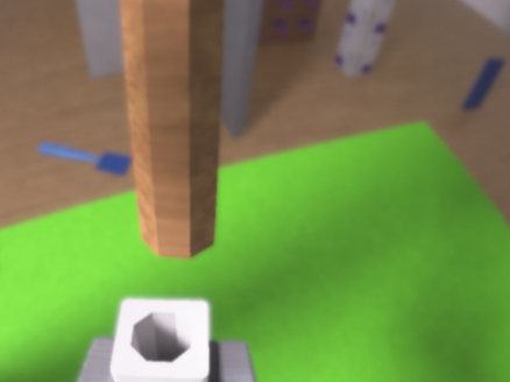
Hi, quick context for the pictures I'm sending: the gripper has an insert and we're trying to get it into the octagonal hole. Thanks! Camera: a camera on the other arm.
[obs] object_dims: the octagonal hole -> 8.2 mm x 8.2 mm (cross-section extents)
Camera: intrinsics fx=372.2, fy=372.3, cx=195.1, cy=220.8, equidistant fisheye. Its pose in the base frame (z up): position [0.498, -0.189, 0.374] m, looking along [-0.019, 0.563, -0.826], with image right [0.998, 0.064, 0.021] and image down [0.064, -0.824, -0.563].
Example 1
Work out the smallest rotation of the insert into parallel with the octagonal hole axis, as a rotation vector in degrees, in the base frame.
[0, 0, 0]
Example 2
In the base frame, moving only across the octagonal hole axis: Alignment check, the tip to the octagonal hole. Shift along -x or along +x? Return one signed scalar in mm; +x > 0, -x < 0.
-2.8
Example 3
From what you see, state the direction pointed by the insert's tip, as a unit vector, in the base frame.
[0.03, -0.28, -0.96]
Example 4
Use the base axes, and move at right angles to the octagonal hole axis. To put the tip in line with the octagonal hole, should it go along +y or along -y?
-y
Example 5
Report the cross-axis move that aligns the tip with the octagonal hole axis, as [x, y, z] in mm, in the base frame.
[-2.8, -2.0, 0.5]
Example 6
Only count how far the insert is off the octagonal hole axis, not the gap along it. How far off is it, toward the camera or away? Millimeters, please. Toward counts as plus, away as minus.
-1.6 mm
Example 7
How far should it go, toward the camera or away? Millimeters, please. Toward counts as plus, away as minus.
+1.6 mm
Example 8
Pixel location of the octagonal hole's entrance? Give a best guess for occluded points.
[161, 336]
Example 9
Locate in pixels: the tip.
[179, 235]
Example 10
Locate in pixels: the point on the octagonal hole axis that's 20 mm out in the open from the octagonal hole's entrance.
[148, 222]
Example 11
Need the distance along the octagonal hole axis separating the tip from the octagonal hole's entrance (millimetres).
16.6 mm
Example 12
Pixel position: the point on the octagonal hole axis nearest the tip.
[151, 248]
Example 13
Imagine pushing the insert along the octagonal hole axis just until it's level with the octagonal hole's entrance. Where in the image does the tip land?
[182, 324]
